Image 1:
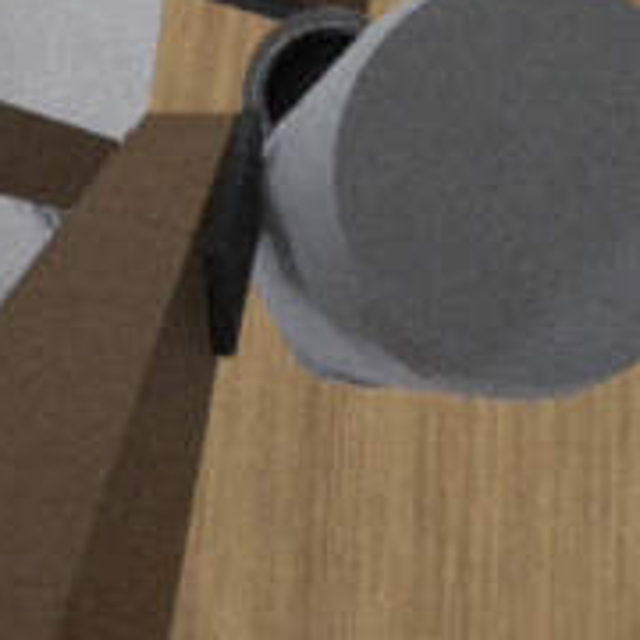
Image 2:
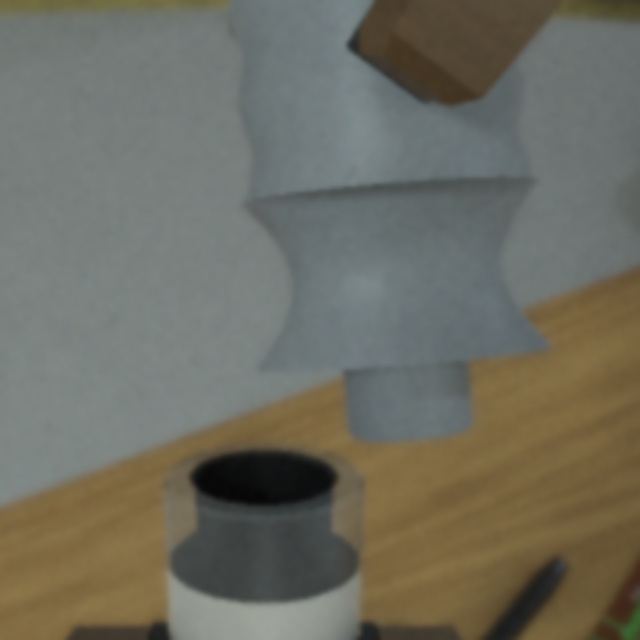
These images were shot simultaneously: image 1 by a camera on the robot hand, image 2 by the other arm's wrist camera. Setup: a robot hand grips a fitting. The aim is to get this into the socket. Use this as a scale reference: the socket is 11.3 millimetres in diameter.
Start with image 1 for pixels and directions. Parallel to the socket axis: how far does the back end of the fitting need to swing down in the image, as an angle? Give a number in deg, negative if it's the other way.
1
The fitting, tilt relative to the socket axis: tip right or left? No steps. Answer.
Left
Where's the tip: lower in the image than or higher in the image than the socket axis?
Lower
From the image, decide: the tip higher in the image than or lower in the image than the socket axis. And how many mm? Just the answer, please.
Lower, 14 mm
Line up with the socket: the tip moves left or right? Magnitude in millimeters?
Left, 3 mm
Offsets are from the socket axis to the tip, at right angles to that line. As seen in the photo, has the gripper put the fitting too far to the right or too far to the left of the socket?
It has put it too far to the right.
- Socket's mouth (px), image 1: (328, 92)
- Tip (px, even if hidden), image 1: (355, 243)
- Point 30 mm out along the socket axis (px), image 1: (294, 36)
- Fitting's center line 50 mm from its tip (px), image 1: (501, 190)
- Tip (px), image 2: (410, 432)
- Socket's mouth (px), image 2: (263, 476)
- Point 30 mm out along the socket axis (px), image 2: (262, 104)
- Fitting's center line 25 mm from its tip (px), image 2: (386, 142)
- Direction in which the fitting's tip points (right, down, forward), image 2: [0.09, 0.98, 0.15]
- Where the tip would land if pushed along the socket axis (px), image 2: (409, 447)
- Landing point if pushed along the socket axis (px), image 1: (356, 243)
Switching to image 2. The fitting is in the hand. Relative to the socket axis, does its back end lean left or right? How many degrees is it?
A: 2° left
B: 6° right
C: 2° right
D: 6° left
D
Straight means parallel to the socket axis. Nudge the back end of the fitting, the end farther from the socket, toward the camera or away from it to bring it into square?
Toward the camera
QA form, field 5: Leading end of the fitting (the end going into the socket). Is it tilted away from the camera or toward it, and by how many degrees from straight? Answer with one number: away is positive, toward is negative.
-12°
